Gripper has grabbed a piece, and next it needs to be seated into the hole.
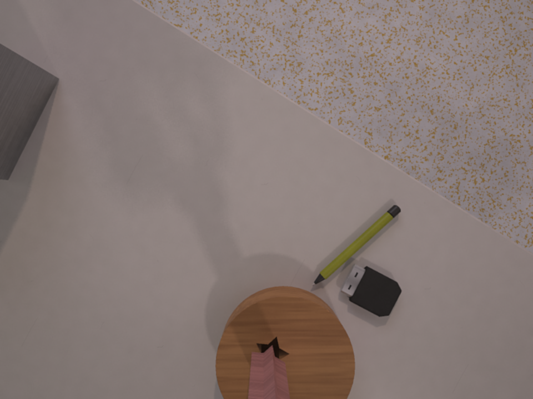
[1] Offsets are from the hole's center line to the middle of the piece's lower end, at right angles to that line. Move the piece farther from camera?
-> No

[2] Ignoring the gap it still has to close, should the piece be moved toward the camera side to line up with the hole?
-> Yes

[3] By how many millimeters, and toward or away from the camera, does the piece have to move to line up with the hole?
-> 5 mm toward the camera.

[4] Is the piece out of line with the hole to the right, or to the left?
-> left

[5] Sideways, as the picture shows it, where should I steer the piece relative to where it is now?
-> Further right

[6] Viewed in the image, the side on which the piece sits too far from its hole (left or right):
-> Left
